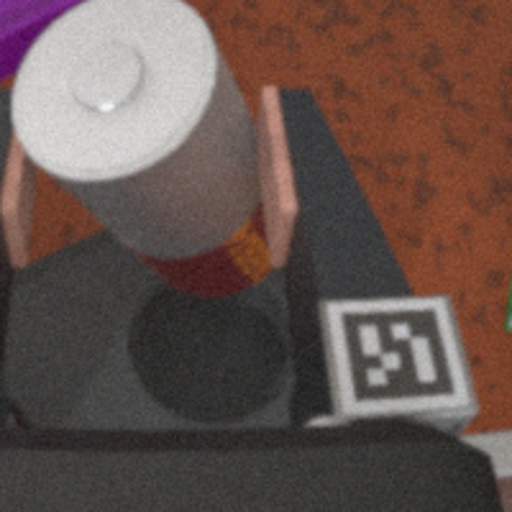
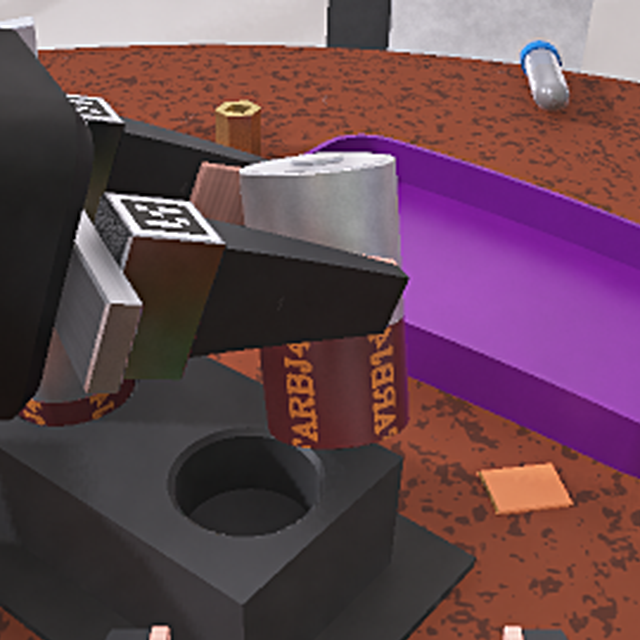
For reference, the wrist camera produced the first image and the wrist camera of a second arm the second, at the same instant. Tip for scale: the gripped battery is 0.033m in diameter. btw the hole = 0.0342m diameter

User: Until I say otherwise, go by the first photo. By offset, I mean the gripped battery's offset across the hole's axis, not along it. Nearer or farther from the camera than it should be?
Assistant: farther
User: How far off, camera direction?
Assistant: 22 mm too far from the camera.
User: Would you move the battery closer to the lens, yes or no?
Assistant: Yes
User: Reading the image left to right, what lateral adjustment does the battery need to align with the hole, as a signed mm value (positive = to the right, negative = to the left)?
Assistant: +6 mm
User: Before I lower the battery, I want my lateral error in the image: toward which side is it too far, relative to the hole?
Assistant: The left.
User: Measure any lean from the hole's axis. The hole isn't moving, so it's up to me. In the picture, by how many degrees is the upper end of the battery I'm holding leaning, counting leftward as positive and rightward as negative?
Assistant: 19°
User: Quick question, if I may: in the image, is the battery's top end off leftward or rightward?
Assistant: It is off 19° leftward.
